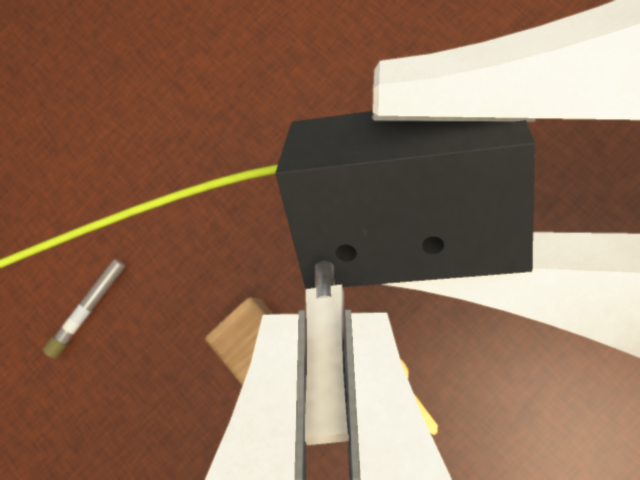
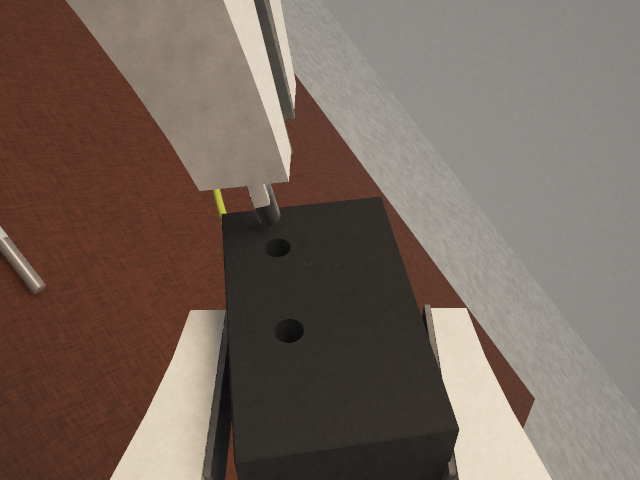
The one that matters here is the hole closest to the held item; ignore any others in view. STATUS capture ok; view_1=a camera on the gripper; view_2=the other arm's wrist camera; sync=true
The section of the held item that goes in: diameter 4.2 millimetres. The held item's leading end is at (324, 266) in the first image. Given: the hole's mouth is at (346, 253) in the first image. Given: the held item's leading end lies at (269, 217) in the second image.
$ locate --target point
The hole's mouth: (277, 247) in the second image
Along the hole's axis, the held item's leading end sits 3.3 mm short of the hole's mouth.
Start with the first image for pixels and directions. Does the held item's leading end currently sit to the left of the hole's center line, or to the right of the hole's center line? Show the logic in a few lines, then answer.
Tip at (324, 266), hole at (346, 253)
Gap along the axis ≈ 3.3 mm
Pushed straight in, it lands at (325, 257)
Its miss has a component of 19.6 px to the left
Scale that way ≈ 4.49 px/mm
Offset = 19.6 / 4.49 = 4.4 mm
Answer: left
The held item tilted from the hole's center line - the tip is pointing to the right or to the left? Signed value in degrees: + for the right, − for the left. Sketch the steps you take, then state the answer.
Tip at (324, 266)
30 mm back along its center line: (326, 385)
If it were straight, that would be at (308, 369)
The difference has a component of 19.4 px to the right
At about 5.47 px/mm, that's 19.4 / 5.47 = 3.5 mm
Its back end leans asin(3.5 / 30) = 7° that way, so its tip points to the left
Answer: -7
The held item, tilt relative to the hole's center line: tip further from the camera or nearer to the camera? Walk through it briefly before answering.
If it were straight, the held item would be seen about 39° from end-on
It's seen about 47° from end-on
Its back end leans 47 - 39 = 8° further from the camera, so its tip points nearer to the camera
Answer: nearer
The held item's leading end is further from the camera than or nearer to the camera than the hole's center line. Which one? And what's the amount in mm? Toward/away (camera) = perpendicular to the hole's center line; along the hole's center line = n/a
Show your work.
The first image: tip at (324, 266), hole at (346, 253)
The second image: tip at (269, 217), hole at (277, 247)
Let g be the gap along the axis, d the offset away from the first image's camera, and s the offset to the right in the first image
s ≈ -4.4 mm
In the first image it looks 3.5 mm out along the axis: 0.6 g + 0.8 d + 0.02 s = 3.5
In the second image it looks -1.0 mm across the axis (right is positive): -0.97 d - 0.24 s = -1.0
Solving: g = 3.2 mm, d = 2.1 mm
Answer: 2.1 mm further
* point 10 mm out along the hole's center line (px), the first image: (342, 281)
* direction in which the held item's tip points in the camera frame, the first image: [-0.01, -0.71, 0.71]
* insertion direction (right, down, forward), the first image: [0.09, -0.59, 0.80]
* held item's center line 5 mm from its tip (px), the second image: (263, 199)
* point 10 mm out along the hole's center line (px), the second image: (273, 206)
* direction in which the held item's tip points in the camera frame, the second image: [0.16, 0.62, 0.76]
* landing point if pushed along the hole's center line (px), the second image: (270, 230)
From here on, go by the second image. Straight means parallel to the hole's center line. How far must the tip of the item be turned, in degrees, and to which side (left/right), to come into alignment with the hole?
9 degrees, left
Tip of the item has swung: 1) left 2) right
2
